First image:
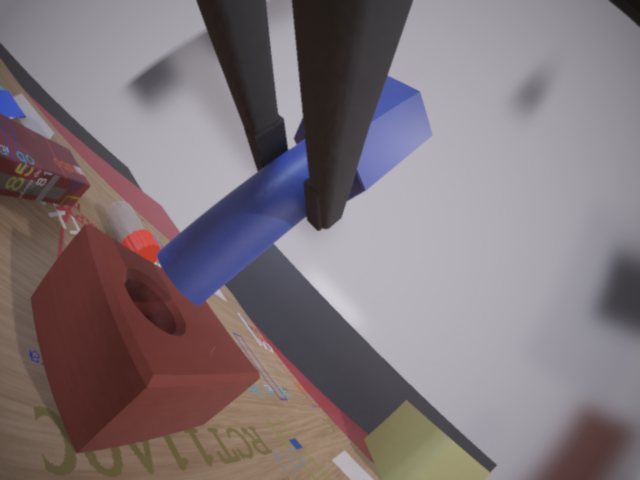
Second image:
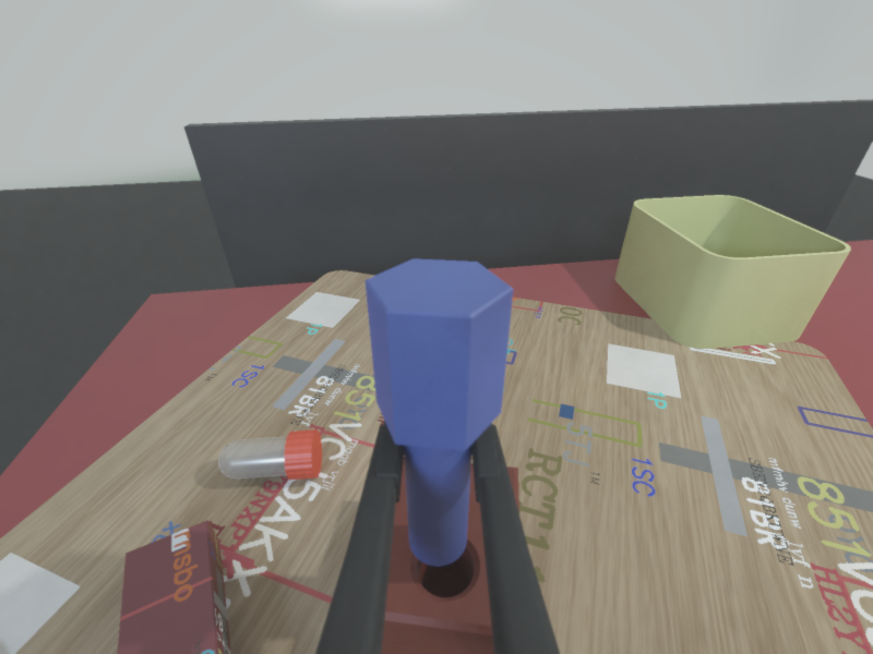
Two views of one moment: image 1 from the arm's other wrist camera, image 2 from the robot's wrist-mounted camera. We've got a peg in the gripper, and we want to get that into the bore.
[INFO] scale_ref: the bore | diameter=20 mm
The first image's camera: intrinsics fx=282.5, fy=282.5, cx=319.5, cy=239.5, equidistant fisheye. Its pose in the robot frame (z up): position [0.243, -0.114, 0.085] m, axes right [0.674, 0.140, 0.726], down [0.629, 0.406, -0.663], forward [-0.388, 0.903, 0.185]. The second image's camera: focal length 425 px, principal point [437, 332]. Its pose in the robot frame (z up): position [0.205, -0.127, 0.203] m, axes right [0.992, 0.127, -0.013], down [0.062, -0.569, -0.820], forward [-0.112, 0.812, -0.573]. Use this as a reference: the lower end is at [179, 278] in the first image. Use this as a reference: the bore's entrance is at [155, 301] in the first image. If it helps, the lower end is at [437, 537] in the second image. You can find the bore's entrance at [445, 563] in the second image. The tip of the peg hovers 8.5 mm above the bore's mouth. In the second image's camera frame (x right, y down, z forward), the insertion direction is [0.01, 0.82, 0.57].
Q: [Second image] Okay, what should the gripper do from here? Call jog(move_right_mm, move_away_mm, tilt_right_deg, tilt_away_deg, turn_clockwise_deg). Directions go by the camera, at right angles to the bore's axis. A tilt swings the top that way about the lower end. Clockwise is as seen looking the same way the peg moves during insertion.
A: jog(2.4, -4.6, -1, -4, 0)
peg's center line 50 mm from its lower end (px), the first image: [308, 174]
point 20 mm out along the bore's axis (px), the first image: [204, 253]
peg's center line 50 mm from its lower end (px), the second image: [437, 429]
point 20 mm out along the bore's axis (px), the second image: [445, 531]
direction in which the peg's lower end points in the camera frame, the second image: [0.00, 0.86, 0.51]
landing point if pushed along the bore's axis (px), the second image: [438, 550]
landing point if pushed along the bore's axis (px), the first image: [160, 297]
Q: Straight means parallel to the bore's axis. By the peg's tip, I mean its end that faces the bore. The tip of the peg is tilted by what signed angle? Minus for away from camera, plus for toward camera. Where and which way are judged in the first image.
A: +3.3°
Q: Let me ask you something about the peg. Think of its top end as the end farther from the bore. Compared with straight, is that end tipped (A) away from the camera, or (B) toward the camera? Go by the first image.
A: A
